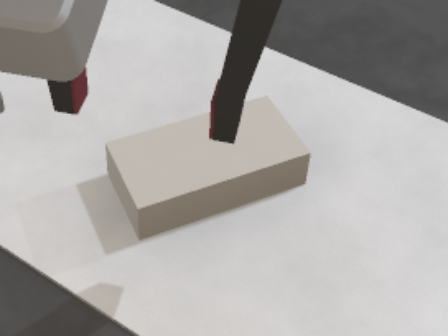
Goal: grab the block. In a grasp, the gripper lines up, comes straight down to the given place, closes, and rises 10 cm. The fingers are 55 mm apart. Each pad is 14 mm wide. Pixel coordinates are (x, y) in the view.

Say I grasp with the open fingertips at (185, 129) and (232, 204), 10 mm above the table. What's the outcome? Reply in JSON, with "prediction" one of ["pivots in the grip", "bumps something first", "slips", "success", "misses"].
{"prediction": "success"}
